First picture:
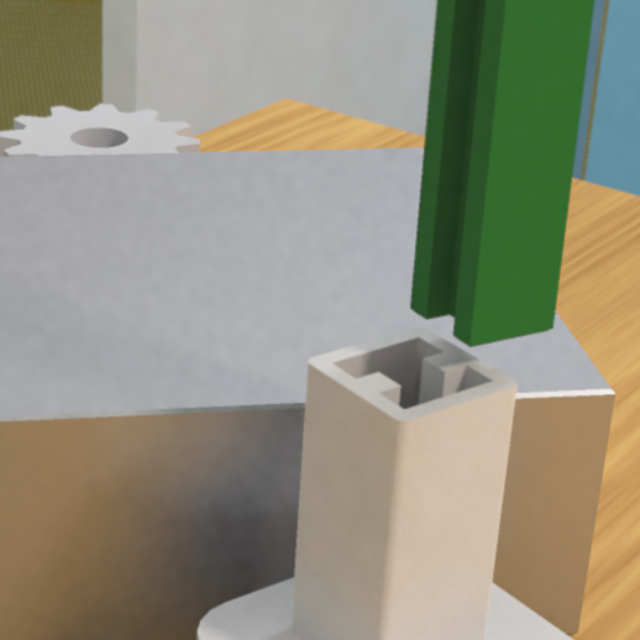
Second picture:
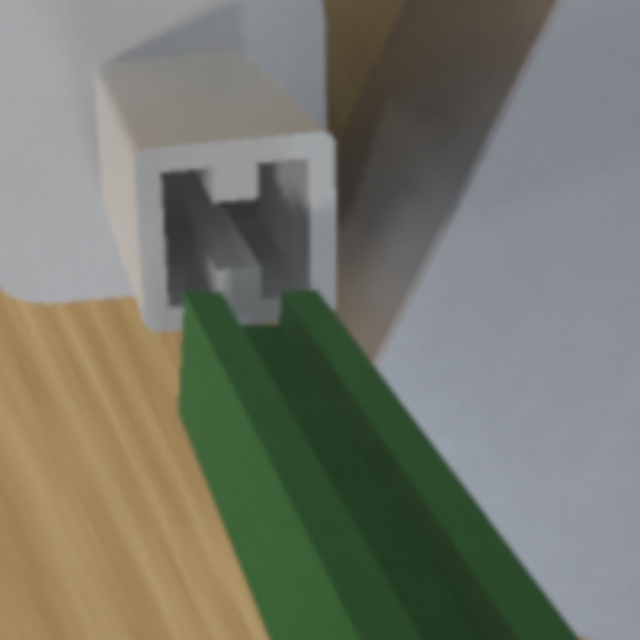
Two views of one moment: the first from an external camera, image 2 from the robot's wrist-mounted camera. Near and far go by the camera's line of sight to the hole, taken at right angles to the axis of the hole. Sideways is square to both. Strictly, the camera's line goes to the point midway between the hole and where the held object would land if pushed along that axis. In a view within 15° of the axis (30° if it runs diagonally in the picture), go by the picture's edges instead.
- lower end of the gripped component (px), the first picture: (480, 321)
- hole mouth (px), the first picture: (412, 371)
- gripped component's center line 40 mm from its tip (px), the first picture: (511, 32)
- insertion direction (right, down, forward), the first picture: [-0.04, 0.87, 0.49]
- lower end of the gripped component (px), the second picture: (245, 350)
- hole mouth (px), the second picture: (237, 234)
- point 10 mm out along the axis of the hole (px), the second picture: (256, 266)
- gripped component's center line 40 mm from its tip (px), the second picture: (364, 563)
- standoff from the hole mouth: 4.9 mm
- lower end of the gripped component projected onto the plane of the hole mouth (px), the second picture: (236, 332)
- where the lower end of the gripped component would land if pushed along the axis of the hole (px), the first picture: (477, 353)

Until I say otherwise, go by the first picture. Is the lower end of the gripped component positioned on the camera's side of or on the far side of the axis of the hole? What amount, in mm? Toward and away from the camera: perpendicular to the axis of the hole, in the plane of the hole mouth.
far side, 7.5 mm

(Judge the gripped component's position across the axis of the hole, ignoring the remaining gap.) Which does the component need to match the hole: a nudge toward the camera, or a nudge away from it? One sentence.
It needs a nudge toward the camera.

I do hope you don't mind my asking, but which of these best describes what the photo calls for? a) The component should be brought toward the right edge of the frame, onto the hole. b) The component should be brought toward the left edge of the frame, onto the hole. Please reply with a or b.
b

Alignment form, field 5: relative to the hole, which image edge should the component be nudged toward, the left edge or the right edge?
Left edge

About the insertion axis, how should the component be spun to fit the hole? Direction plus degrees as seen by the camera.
CCW 5.6°

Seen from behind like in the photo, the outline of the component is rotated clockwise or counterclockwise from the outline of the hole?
clockwise

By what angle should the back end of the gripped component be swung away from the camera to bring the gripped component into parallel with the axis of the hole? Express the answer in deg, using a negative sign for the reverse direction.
-2.4

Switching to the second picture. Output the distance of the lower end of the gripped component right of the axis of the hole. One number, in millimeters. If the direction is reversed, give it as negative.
-5.0
